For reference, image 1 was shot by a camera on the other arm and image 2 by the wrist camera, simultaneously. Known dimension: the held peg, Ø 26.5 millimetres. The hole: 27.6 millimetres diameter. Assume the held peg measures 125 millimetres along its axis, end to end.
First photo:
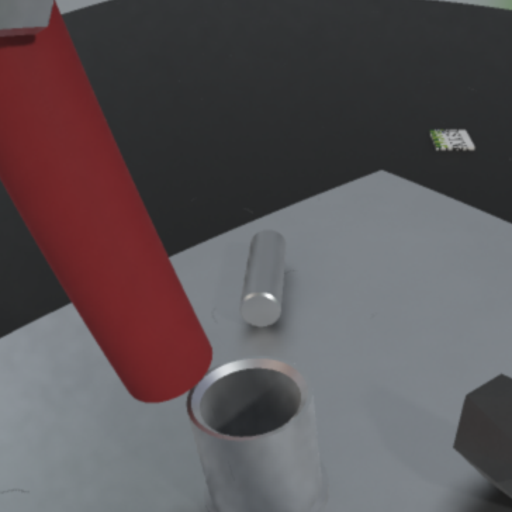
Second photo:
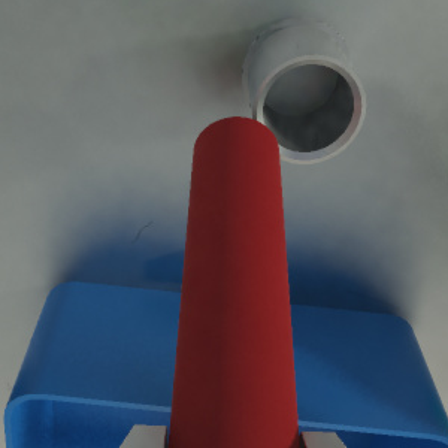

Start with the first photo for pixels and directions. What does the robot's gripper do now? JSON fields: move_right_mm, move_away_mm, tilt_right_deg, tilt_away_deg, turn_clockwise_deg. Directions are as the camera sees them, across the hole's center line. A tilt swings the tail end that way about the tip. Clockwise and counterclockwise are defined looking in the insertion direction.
{"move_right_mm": 19.8, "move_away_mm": -14.7, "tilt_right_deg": 12, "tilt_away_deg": 4, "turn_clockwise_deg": 0}
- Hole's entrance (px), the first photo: (249, 395)
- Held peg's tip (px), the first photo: (168, 365)
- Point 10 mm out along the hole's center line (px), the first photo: (244, 366)
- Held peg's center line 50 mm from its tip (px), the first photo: (89, 221)
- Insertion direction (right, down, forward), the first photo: [0.01, 0.76, 0.65]
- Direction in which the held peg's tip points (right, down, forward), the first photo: [0.18, 0.65, 0.74]
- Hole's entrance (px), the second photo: (308, 112)
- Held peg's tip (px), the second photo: (236, 153)
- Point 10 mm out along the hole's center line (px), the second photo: (312, 124)
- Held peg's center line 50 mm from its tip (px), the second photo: (235, 269)
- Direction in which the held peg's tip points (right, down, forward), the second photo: [0.07, -0.72, 0.69]
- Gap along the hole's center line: 4 mm
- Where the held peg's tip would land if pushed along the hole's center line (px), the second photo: (235, 148)
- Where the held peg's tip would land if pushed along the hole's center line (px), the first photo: (171, 377)
